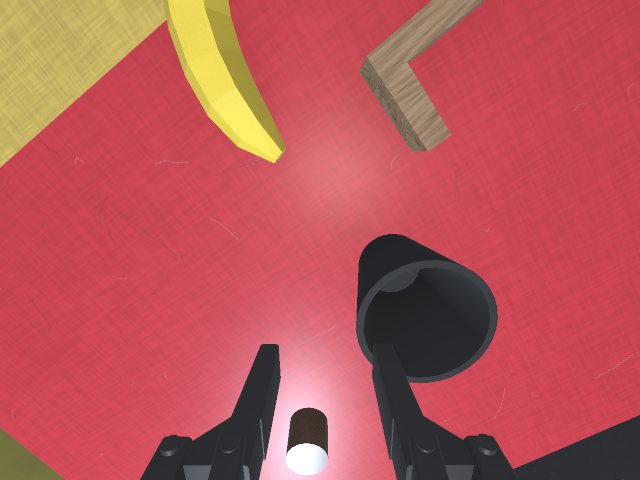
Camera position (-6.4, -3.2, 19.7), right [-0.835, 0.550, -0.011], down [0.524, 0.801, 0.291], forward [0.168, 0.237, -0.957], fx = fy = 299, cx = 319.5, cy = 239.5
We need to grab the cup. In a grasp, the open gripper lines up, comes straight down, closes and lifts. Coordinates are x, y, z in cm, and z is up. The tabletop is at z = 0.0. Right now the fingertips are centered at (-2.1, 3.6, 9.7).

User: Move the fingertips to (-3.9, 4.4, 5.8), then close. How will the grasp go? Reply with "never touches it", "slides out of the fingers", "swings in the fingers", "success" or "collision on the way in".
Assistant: success

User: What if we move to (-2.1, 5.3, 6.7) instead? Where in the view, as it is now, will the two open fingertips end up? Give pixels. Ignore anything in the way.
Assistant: (307, 344) and (379, 343)

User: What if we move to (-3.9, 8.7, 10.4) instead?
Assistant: (386, 440) and (478, 440)

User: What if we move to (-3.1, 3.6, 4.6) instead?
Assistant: (307, 291) and (374, 290)
